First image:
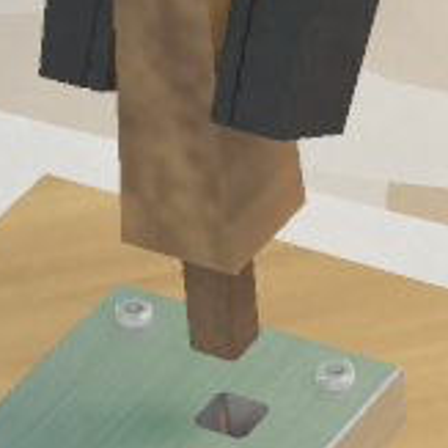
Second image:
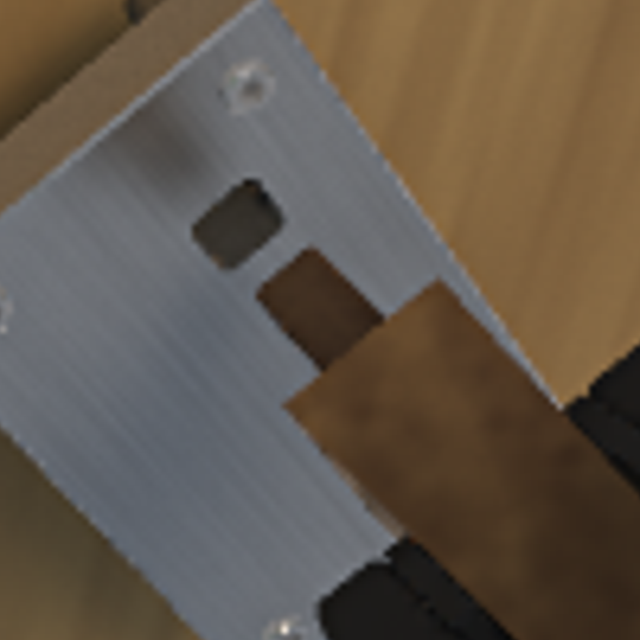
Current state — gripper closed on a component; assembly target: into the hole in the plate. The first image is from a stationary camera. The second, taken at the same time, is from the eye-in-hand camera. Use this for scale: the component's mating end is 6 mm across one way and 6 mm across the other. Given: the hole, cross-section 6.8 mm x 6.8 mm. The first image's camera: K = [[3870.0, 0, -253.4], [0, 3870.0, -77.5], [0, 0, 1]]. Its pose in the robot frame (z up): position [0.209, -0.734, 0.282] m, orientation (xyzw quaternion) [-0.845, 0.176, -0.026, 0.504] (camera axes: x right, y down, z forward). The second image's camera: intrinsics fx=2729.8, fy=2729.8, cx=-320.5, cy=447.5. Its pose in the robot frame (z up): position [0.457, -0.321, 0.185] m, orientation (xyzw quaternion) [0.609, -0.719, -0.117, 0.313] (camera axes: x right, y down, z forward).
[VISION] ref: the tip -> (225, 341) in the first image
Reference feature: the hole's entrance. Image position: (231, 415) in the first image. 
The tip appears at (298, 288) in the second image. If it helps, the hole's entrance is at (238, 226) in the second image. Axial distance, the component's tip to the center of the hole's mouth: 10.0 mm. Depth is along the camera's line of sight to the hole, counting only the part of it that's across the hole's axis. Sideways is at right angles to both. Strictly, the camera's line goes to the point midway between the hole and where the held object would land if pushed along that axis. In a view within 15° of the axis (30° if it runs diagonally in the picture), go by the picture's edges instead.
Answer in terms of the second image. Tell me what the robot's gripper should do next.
It's lined up and straight, so push it straight in.
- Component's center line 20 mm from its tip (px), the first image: (211, 190)
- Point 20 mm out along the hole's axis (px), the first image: (218, 266)
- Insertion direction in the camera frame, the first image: [0.13, 0.86, 0.49]
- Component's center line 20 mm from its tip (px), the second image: (434, 429)
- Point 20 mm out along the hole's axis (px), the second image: (364, 356)
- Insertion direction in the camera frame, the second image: [-0.31, -0.55, 0.78]
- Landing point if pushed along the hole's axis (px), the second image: (238, 226)
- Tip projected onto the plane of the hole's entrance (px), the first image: (231, 415)
